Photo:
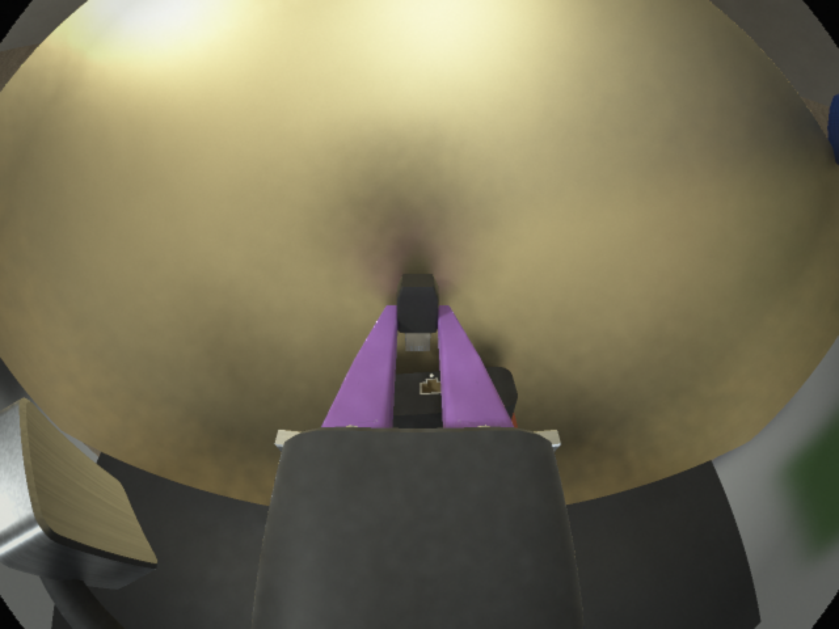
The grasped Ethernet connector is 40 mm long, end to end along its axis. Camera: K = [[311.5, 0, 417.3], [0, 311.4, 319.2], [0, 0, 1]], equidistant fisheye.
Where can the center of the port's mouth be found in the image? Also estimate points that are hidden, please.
(432, 387)
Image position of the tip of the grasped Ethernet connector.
(417, 346)
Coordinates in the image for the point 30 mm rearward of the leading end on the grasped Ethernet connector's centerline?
(417, 298)
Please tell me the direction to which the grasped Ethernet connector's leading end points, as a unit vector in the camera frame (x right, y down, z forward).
[0.00, 0.75, 0.66]
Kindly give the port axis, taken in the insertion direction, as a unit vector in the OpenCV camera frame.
[0.08, 0.77, 0.63]
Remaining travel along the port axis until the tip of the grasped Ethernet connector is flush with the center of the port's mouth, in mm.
26 mm
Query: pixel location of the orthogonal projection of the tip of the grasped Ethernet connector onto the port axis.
(429, 353)
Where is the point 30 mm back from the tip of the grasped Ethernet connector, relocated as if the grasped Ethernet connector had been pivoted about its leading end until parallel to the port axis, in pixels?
(412, 296)
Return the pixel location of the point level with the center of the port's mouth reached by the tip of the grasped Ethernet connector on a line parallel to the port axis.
(421, 380)
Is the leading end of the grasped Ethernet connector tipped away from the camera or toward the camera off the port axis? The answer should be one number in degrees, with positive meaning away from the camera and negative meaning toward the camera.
2.5
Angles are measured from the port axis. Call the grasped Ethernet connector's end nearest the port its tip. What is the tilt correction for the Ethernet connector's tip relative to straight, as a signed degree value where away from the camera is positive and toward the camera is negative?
-2.5°
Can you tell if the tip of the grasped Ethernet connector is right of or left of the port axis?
left
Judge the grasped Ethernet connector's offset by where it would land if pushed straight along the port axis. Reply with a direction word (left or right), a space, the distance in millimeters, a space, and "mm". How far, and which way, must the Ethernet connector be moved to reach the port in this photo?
right 6 mm
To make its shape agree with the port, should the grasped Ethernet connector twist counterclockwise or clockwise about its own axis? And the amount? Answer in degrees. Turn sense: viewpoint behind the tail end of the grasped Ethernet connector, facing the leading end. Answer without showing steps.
counterclockwise, 1.2°
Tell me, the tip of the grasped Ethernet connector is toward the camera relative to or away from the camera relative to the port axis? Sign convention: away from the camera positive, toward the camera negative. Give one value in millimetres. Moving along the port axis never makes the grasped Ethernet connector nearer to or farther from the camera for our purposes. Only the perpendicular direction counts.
6
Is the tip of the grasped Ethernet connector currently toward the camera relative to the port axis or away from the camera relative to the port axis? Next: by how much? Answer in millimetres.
away, 6 mm
